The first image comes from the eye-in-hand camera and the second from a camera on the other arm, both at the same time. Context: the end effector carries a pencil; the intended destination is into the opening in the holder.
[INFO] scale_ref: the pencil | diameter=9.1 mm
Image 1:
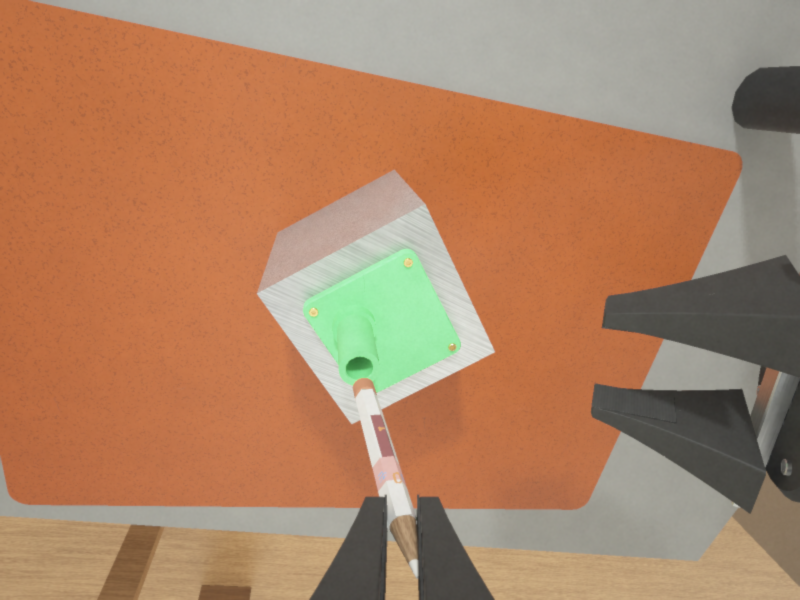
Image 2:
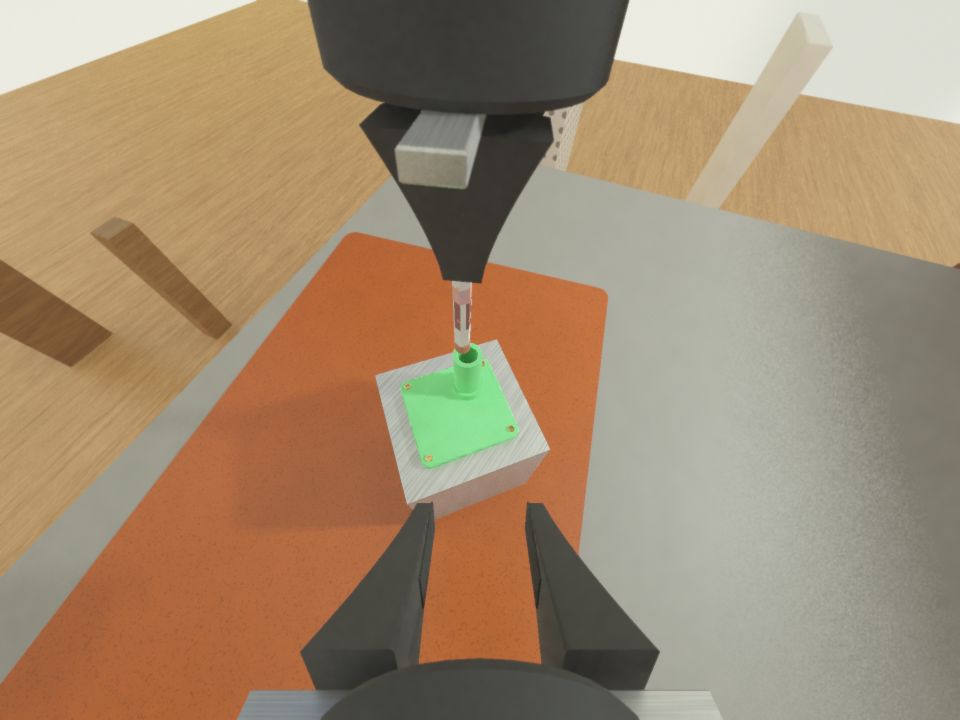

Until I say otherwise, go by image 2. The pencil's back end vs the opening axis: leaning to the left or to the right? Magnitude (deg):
1° right
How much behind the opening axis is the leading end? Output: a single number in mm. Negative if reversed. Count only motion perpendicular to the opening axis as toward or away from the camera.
-0.3
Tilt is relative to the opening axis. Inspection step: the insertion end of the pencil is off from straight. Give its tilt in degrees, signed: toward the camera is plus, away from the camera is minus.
-5°
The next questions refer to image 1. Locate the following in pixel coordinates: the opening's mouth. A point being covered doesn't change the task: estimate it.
[359, 368]
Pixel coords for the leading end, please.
[362, 385]
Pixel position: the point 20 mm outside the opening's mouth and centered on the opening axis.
[362, 396]
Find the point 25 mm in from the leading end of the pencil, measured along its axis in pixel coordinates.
[373, 422]
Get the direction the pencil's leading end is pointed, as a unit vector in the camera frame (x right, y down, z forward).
[-0.23, -0.39, 0.89]
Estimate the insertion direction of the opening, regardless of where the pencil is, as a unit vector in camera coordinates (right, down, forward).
[-0.15, -0.42, 0.90]
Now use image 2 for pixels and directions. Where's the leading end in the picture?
[462, 347]
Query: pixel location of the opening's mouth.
[467, 354]
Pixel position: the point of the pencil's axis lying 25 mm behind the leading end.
[462, 324]
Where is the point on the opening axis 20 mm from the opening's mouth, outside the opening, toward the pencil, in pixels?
[467, 335]
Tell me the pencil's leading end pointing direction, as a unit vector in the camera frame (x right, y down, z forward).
[-0.05, 0.44, 0.89]
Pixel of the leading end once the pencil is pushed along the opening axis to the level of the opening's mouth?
[462, 355]
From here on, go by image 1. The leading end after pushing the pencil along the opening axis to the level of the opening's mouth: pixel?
[361, 374]
